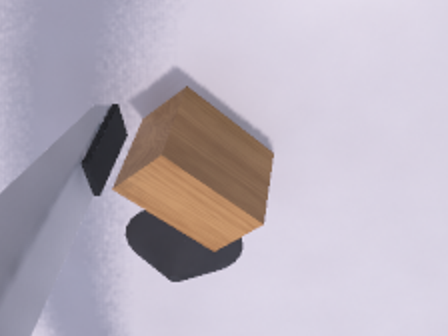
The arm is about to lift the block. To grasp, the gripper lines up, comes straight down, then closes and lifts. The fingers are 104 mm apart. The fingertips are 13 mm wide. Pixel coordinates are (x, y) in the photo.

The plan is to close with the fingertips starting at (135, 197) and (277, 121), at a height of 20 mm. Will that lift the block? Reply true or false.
true
